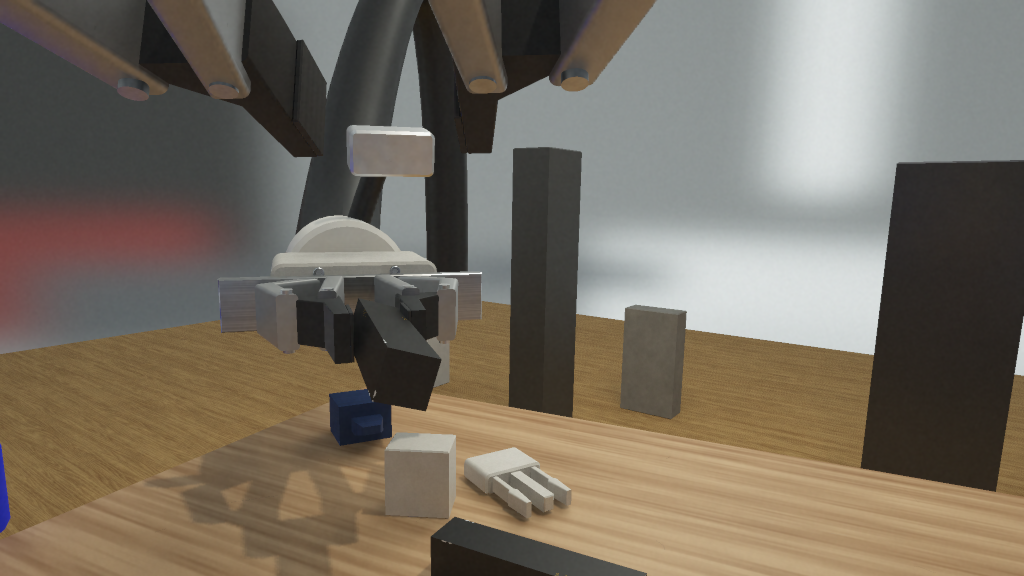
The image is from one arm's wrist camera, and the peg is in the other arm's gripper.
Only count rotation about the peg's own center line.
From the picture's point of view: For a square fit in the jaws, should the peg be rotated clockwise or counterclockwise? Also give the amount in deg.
counterclockwise, 16.6 degrees
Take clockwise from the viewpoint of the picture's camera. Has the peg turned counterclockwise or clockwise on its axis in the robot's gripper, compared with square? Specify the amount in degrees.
clockwise, 16.6 degrees
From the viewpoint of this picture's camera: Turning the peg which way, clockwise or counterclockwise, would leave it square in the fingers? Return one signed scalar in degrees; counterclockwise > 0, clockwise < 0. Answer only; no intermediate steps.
16.6
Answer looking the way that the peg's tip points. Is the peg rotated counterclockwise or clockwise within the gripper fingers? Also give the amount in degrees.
counterclockwise, 16.6 degrees
